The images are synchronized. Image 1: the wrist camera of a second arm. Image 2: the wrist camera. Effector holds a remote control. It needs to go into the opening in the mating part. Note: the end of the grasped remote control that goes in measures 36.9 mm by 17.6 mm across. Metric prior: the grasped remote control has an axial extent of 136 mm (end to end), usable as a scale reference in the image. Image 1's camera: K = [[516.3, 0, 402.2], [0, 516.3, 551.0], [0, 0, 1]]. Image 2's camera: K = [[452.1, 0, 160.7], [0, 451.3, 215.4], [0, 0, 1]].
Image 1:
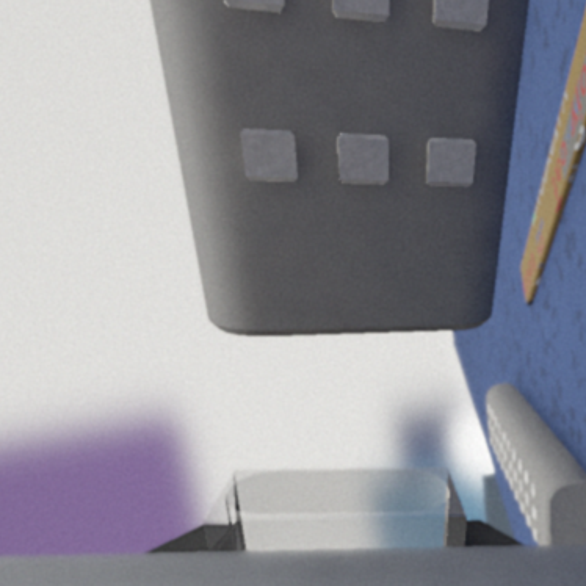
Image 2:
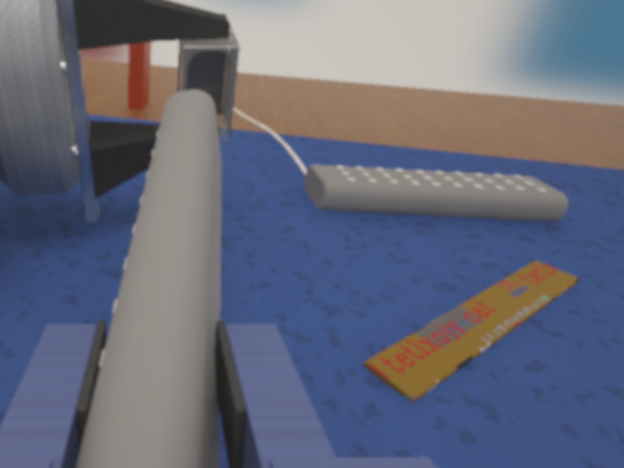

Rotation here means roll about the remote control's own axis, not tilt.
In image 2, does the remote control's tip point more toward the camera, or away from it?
away
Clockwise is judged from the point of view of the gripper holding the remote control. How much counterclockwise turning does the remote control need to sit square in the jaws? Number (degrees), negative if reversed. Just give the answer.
-10
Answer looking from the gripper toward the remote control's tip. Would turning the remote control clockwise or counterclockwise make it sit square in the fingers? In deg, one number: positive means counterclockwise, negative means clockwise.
-10
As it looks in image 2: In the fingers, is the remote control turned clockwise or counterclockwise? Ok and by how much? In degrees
counterclockwise, 10 degrees
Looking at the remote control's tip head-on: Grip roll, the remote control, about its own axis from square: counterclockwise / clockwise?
clockwise
